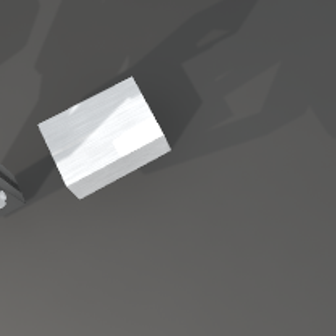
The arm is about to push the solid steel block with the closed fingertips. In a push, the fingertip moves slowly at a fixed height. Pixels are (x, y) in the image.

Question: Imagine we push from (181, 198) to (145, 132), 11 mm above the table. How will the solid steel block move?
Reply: It slides, and turns counterclockwise by about 25° (seen from above).
